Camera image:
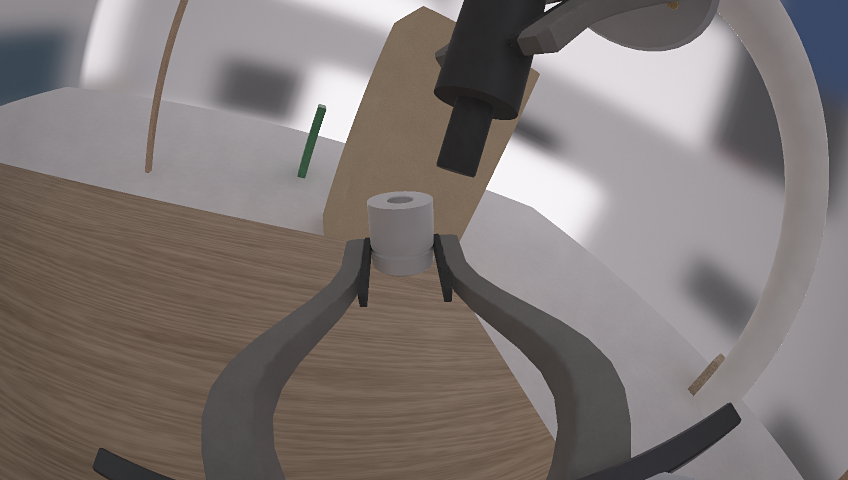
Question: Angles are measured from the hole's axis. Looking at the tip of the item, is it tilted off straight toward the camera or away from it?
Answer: Toward
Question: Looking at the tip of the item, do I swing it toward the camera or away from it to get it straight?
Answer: Away
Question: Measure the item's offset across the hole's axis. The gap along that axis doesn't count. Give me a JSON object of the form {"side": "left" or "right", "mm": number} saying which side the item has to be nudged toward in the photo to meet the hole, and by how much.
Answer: {"side": "left", "mm": 14}
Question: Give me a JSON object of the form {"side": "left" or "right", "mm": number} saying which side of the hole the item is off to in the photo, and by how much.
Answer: {"side": "right", "mm": 14}
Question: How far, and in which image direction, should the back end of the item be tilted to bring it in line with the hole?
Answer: 18° to the left
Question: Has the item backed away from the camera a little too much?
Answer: No
